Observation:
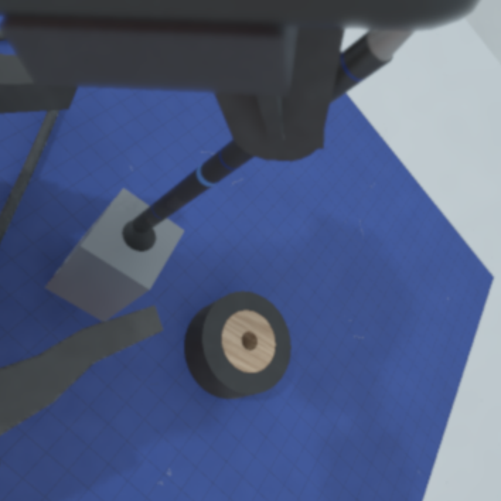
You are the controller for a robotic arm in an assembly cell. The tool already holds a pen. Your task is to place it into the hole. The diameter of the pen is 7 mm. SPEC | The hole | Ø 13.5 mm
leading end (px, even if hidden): [140, 225]
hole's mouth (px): [139, 235]
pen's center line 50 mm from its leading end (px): [196, 183]
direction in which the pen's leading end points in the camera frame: [-0.60, 0.23, 0.77]
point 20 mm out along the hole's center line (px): [160, 215]
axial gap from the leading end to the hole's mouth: 4 mm
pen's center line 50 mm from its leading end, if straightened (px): [200, 166]
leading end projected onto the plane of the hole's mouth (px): [136, 229]
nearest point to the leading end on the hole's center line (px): [143, 231]

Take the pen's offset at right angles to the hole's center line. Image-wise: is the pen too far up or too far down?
Too far up

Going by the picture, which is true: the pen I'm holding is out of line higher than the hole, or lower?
higher

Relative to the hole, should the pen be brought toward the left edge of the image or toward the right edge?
It should be brought toward the right edge.

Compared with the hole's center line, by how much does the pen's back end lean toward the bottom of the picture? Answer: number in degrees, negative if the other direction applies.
7
